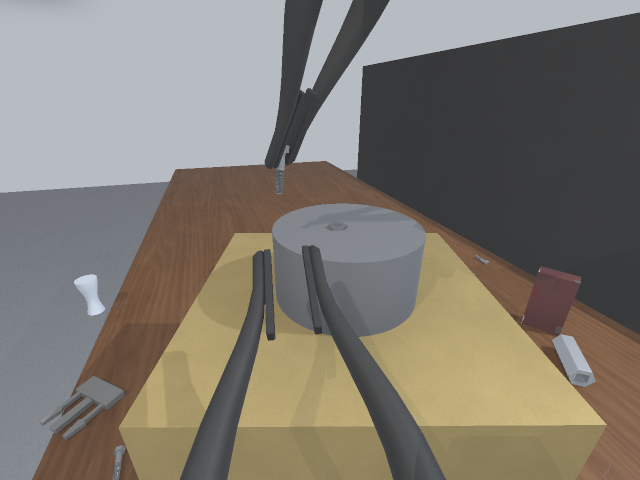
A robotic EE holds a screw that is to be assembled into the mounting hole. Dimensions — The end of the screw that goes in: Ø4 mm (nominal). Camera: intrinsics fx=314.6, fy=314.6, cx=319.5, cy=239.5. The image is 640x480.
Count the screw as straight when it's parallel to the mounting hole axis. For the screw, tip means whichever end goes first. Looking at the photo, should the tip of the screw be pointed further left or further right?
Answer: It should be pointed further right.

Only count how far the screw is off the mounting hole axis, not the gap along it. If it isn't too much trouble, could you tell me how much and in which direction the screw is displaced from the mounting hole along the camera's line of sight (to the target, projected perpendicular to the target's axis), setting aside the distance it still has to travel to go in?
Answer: 14.9 mm toward the camera

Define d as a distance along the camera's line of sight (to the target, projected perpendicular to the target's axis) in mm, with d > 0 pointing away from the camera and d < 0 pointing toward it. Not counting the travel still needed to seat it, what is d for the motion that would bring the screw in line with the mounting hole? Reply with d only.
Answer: 14.9

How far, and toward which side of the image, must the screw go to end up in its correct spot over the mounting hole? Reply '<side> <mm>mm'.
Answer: right 31.0mm

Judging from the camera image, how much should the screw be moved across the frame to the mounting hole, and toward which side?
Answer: 31.0 mm toward the right
